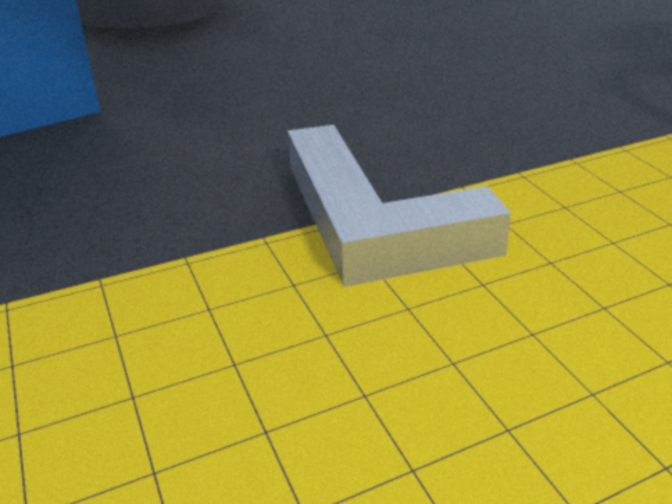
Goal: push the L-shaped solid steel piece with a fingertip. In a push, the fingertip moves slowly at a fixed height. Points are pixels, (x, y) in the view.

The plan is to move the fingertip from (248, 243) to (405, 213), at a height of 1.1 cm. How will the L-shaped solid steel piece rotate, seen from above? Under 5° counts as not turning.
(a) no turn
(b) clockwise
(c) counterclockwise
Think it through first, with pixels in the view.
In the view, it goes mostly right.
The center of mass is at (369, 206). Projected to the push's height, it's at (369, 201).
The push's line passes below the center of mass.
Pushing right, below the center of mass, turns it counterclockwise.
Answer: c
